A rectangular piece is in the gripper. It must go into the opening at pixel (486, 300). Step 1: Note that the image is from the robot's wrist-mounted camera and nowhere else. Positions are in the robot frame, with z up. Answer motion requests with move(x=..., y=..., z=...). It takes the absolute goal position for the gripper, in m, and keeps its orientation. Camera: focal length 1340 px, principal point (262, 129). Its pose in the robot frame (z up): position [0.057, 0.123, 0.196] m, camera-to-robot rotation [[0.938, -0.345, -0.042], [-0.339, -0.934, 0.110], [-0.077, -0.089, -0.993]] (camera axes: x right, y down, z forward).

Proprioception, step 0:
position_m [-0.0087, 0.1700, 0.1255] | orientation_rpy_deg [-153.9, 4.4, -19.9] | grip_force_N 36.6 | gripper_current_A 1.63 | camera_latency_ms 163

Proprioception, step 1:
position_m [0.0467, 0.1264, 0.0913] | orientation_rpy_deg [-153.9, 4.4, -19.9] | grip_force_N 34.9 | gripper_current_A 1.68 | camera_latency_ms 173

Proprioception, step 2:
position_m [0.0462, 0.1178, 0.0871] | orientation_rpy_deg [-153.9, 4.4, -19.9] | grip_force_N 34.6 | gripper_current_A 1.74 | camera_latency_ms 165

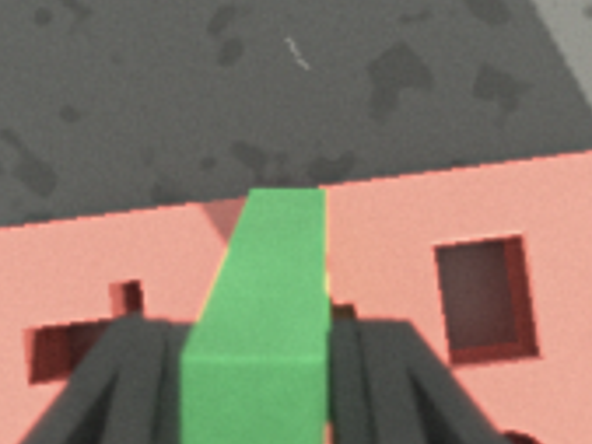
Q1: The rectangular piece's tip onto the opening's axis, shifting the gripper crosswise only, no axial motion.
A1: move(x=0.0660, y=0.1031, z=0.0871)
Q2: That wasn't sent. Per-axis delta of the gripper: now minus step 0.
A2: [0.0549, -0.0522, -0.0384]
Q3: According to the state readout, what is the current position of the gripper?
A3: [0.0462, 0.1178, 0.0871]
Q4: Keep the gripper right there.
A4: move(x=0.0462, y=0.1178, z=0.0871)
